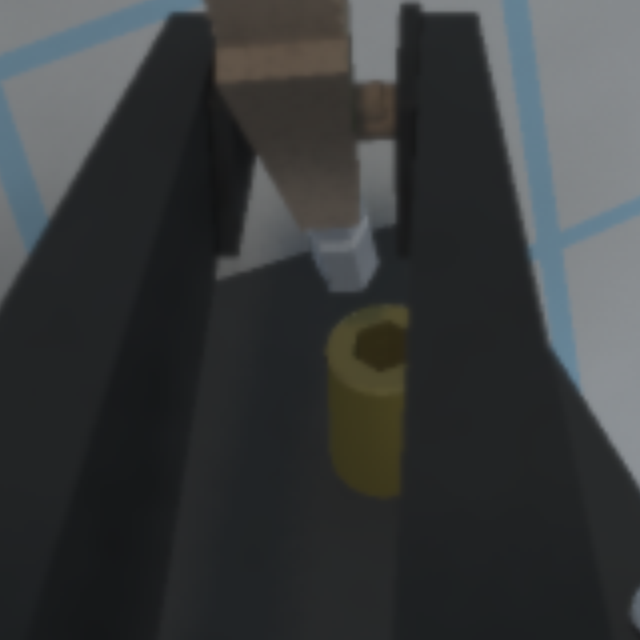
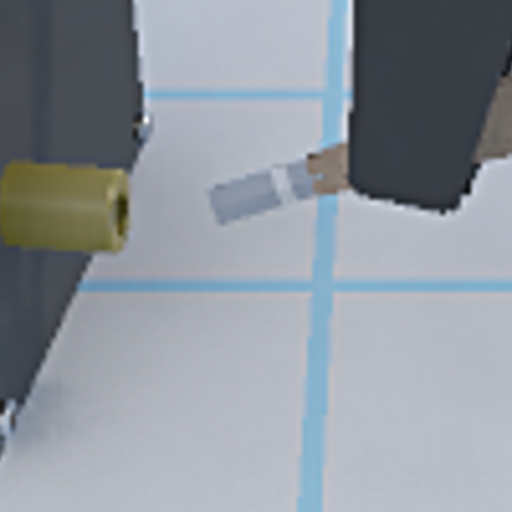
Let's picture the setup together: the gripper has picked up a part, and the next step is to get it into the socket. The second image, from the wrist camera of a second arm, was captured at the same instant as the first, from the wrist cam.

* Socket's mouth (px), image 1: [384, 345]
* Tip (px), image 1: [348, 267]
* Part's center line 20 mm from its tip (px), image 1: [320, 163]
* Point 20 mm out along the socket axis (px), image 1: [380, 183]
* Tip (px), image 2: [214, 206]
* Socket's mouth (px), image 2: [121, 212]
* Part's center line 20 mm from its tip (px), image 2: [363, 160]
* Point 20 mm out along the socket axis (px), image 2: [277, 225]
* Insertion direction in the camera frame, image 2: [-1.00, -0.08, 0.03]
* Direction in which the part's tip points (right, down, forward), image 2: [-0.96, 0.28, 0.05]
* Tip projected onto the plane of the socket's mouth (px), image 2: [127, 199]
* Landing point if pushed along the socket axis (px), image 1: [351, 356]

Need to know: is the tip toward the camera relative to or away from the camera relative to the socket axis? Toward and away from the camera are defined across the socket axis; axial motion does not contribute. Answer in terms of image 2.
Away

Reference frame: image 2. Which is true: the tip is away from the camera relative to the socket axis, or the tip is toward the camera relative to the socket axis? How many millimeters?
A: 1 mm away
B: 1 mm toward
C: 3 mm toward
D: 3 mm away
D

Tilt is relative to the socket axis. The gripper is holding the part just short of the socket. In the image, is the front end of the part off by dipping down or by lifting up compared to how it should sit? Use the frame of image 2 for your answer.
down

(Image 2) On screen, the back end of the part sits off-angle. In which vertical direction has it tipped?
Up

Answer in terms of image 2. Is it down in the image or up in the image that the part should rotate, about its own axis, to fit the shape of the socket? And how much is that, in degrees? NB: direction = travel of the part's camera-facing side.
Down, 22°

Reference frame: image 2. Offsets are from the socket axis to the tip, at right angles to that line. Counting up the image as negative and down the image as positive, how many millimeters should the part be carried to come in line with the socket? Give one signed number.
+2 mm

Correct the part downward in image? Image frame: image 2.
Yes

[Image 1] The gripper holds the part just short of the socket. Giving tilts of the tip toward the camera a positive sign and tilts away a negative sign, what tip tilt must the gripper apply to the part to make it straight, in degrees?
+21°

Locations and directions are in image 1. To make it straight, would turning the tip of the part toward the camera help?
Yes

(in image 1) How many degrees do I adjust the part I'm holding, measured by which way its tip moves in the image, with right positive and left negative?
-5°

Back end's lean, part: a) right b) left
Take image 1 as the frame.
b
